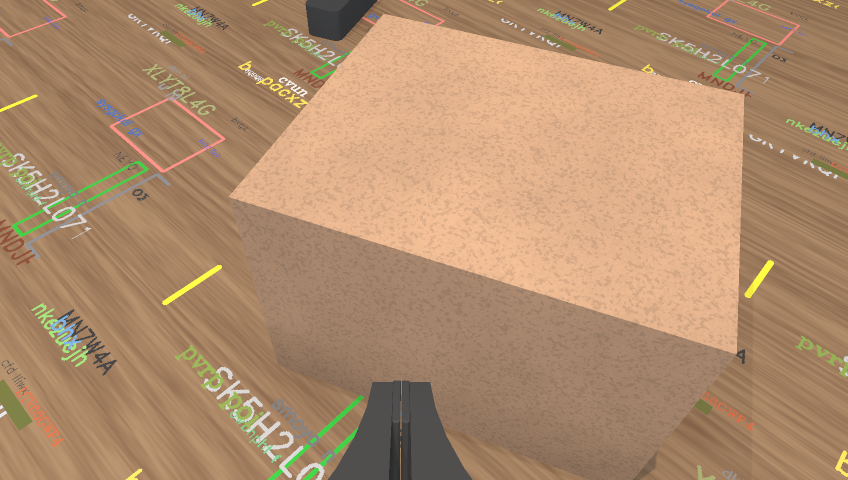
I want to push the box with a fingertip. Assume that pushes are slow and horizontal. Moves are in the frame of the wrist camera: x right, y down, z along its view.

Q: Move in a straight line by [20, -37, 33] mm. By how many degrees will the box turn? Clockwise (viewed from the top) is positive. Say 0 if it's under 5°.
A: 0

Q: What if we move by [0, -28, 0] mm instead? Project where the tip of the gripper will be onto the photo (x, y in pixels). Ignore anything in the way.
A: [401, 279]
